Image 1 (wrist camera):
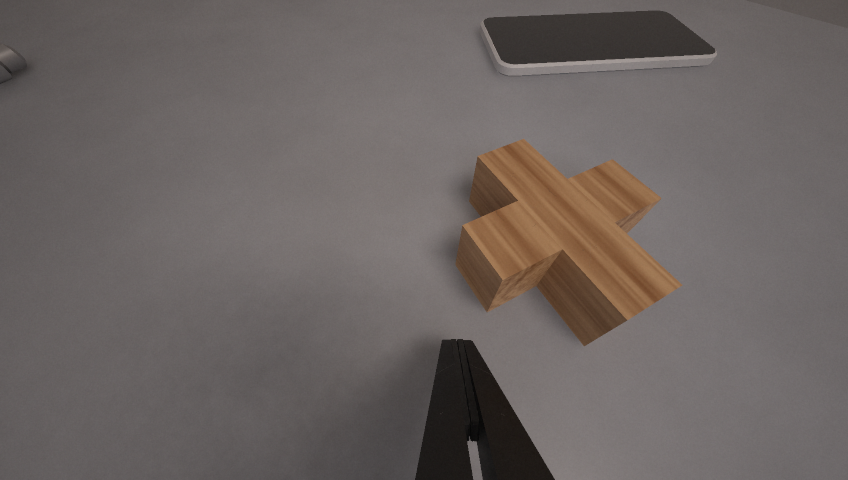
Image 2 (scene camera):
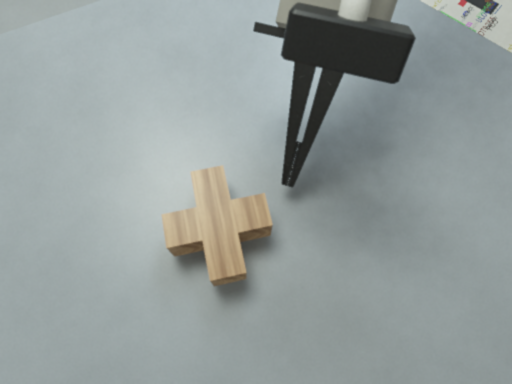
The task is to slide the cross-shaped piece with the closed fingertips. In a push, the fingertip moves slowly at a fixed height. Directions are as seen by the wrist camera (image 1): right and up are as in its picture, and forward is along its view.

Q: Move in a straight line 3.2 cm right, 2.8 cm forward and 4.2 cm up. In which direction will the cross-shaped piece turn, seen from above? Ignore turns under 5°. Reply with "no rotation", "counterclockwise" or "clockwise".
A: clockwise

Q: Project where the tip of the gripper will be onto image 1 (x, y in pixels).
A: [527, 220]

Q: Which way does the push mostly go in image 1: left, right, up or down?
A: up

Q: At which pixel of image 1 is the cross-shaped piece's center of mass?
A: [551, 233]

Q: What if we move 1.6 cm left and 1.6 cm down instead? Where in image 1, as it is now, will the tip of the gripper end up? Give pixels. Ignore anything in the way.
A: [405, 396]

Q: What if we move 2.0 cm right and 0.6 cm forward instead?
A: [514, 339]
